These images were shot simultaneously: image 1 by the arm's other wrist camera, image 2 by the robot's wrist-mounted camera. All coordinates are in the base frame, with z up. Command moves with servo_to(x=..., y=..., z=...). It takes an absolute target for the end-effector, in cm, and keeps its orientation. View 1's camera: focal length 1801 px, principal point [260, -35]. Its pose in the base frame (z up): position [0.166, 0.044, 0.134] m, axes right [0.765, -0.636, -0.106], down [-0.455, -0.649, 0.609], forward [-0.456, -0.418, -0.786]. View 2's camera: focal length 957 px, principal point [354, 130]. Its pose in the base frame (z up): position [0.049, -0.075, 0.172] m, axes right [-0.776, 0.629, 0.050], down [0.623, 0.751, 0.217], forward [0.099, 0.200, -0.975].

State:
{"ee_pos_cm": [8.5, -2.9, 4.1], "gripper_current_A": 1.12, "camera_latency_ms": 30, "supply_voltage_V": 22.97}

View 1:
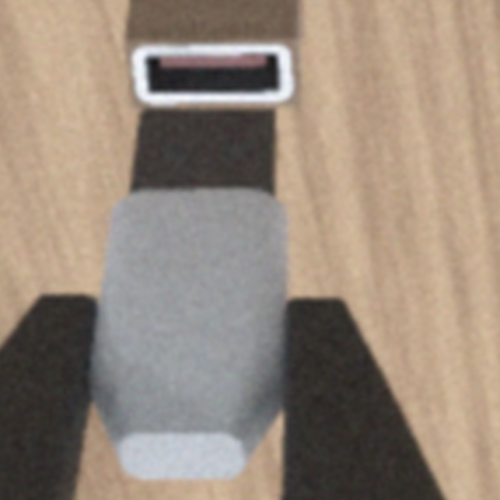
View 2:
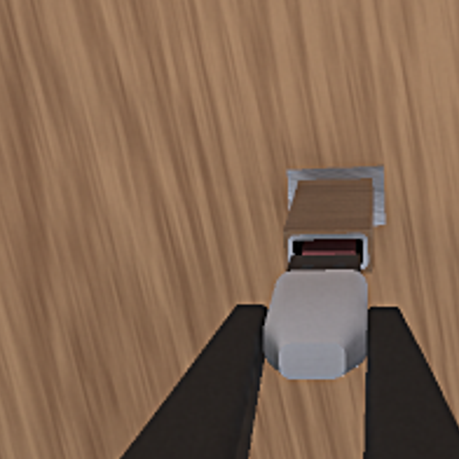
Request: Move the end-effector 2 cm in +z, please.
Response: servo_to(x=8.5, y=-2.9, z=6.1)
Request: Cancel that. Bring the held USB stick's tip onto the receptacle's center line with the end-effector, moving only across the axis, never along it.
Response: servo_to(x=8.5, y=-2.9, z=4.1)
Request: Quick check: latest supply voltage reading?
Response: 22.97 V
